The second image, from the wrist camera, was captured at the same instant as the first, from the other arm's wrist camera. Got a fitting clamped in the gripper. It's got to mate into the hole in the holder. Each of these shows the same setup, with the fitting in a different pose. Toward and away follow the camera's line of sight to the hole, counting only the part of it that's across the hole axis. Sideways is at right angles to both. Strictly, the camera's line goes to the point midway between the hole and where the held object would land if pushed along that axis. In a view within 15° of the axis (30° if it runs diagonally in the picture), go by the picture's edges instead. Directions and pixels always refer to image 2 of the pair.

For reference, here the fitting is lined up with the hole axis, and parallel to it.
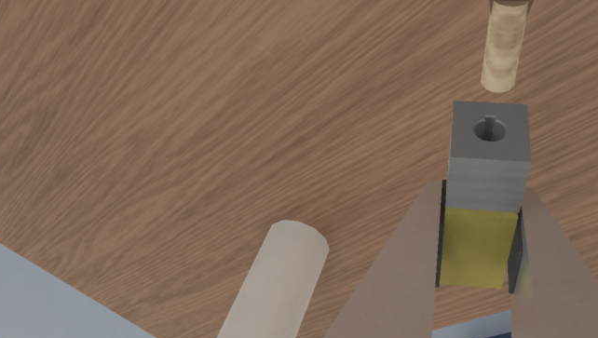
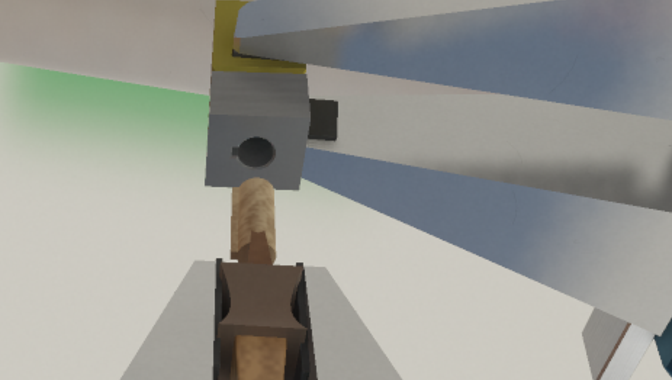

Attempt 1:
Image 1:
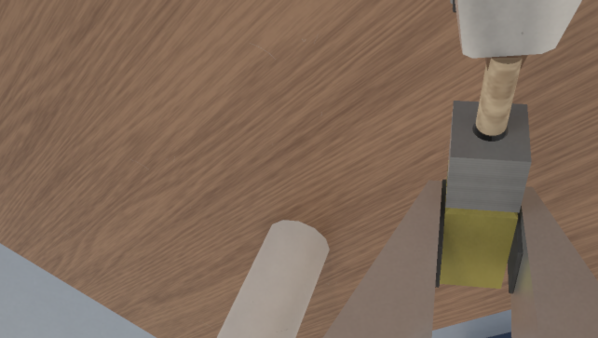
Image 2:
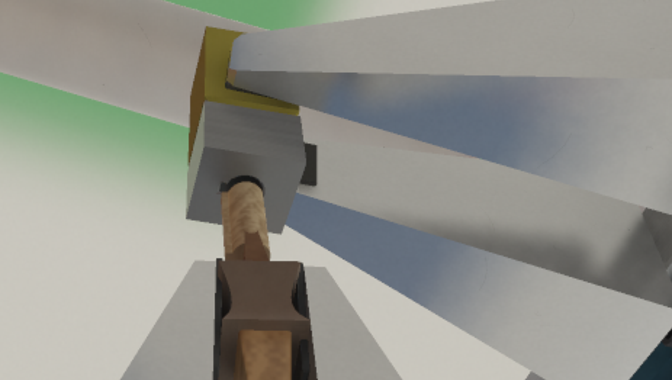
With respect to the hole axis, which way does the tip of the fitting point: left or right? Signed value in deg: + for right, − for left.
-2.1
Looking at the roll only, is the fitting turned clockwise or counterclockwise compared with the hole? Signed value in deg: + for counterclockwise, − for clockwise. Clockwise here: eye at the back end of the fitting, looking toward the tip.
9.0
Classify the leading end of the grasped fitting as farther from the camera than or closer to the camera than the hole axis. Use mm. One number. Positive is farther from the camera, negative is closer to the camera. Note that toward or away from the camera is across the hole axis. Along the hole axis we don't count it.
0.0
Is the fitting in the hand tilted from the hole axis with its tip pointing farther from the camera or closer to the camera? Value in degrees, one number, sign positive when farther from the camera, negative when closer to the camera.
1.4

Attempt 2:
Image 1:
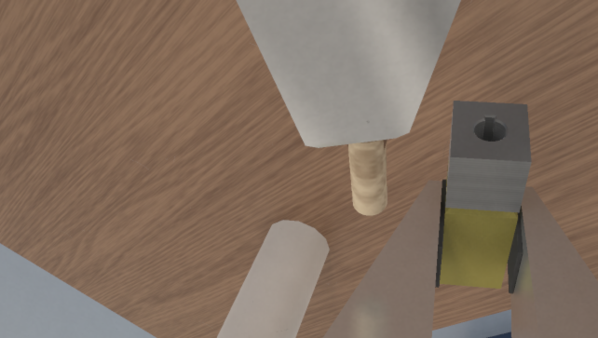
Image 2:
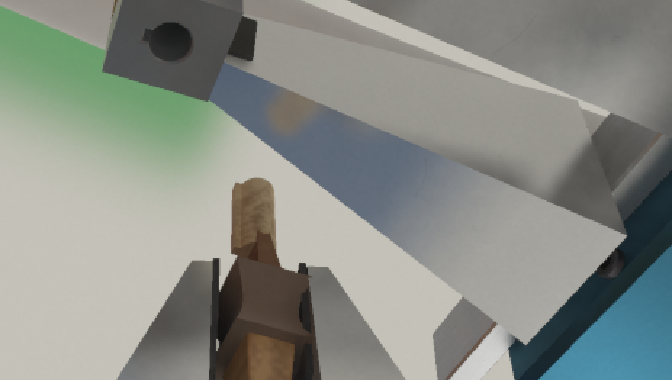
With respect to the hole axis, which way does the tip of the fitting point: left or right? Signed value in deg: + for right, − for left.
1.0
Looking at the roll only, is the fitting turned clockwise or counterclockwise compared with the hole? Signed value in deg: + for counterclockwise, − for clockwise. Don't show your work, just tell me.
0.1
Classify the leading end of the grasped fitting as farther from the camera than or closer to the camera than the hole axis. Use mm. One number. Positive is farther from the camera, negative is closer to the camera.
24.5
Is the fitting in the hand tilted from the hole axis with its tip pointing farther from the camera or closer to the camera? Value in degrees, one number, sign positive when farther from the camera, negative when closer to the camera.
0.7

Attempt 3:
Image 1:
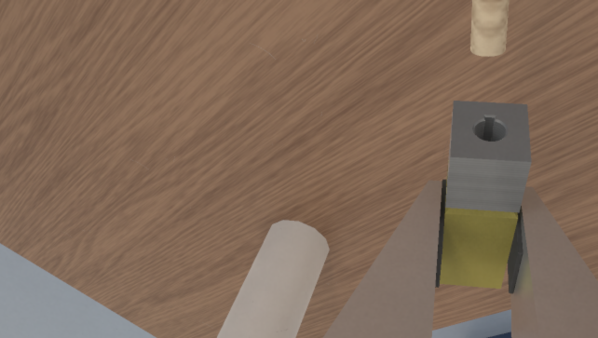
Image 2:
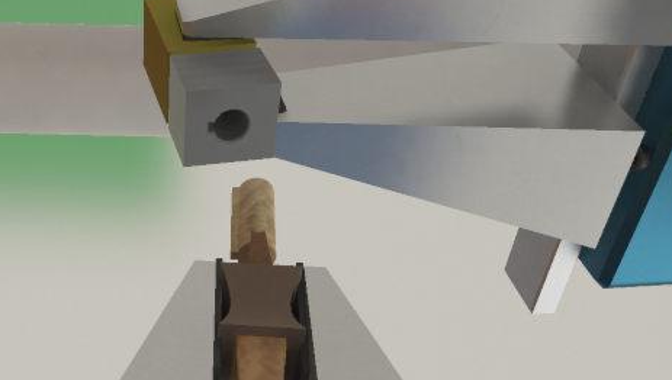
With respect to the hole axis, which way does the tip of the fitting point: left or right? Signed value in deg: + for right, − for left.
14.6
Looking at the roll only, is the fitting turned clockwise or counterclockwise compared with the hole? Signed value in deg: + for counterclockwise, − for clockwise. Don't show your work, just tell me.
0.0
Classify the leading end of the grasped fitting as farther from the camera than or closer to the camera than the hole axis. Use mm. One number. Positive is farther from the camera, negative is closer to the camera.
2.0

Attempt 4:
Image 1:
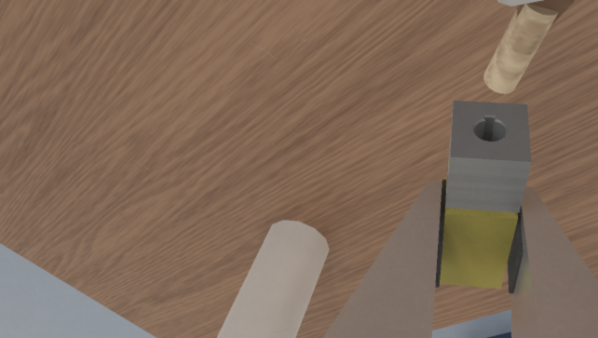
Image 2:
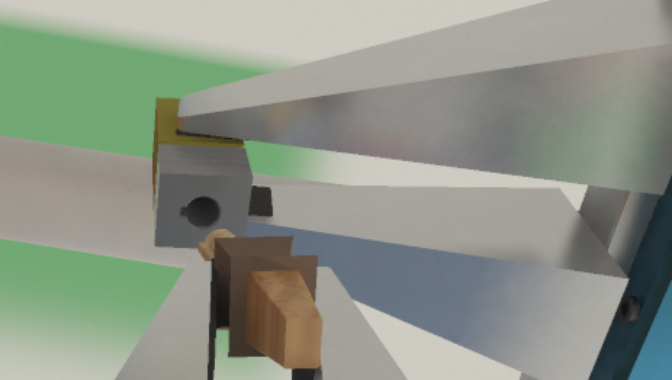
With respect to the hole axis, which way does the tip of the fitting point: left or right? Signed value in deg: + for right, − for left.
-8.0
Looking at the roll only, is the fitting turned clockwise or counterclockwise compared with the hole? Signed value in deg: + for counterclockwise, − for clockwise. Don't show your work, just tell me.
2.5
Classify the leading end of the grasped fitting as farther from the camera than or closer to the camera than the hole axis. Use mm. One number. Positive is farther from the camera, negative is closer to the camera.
0.5
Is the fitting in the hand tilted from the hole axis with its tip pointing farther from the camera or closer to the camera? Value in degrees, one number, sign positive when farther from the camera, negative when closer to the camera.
13.9
